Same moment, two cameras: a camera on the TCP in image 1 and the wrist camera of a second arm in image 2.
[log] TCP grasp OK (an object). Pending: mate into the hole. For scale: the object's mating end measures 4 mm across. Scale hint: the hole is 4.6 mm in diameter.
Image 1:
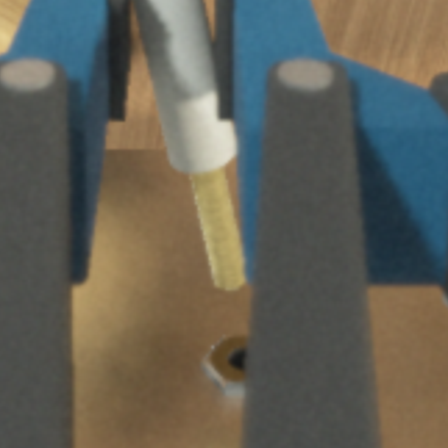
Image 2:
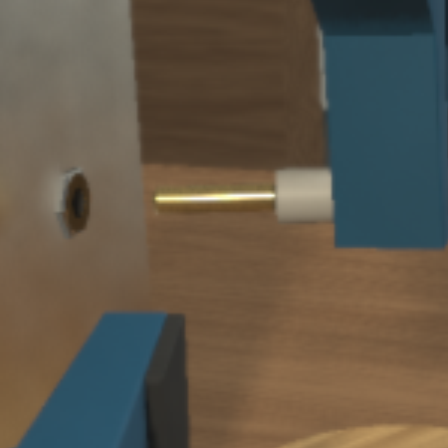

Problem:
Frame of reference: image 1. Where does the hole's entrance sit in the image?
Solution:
[245, 359]
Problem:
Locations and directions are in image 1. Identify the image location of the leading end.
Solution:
[231, 282]
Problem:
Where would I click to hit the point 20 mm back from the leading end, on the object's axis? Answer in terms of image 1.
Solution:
[199, 138]
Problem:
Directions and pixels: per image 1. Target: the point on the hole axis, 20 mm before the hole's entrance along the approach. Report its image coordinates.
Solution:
[247, 218]
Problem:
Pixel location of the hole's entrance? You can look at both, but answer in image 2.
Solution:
[78, 202]
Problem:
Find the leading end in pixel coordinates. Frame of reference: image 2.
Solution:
[154, 200]
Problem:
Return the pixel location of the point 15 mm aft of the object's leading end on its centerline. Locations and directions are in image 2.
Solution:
[257, 197]
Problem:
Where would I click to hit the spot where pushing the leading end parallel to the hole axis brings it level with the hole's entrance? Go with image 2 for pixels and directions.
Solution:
[83, 199]
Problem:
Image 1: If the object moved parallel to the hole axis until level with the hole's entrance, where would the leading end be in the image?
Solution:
[230, 359]
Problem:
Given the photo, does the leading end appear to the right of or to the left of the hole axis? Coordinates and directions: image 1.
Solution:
left
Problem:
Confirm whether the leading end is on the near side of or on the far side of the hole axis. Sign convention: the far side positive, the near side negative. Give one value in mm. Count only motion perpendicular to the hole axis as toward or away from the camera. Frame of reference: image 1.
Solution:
-0.1
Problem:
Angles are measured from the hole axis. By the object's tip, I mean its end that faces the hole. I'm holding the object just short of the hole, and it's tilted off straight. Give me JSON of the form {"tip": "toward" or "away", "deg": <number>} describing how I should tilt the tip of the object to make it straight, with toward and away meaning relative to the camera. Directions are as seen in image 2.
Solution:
{"tip": "away", "deg": 11}
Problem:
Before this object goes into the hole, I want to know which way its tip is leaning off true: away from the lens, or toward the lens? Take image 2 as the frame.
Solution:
Toward the lens
